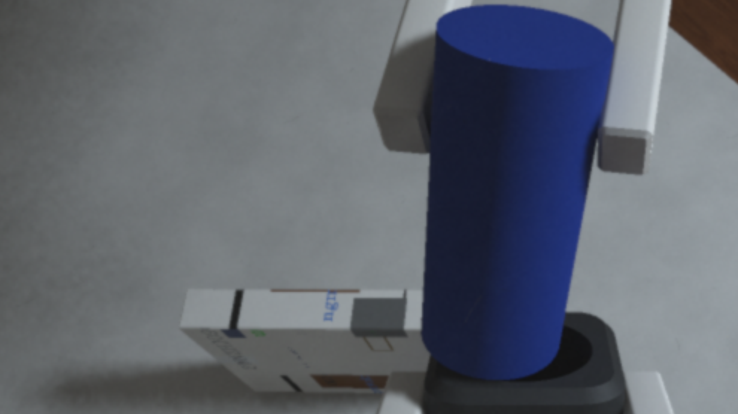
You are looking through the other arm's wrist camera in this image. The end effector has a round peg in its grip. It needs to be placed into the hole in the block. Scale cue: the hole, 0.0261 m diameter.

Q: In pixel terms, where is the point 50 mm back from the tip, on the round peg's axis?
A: (522, 63)

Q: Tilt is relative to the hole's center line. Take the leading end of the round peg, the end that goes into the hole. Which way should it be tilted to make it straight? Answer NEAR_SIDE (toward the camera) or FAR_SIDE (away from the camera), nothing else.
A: NEAR_SIDE

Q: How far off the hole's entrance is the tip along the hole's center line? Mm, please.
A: 4 mm

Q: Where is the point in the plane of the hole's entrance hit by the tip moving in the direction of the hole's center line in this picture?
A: (491, 351)

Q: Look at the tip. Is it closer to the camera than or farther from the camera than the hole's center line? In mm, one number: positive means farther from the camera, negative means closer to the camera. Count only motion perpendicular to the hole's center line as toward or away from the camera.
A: -1

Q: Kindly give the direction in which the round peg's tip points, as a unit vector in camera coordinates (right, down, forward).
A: [-0.12, 0.77, 0.63]

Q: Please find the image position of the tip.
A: (490, 333)

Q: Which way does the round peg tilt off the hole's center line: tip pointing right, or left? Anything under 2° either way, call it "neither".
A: left

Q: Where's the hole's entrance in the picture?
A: (522, 348)

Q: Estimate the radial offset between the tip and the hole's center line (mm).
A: 6 mm
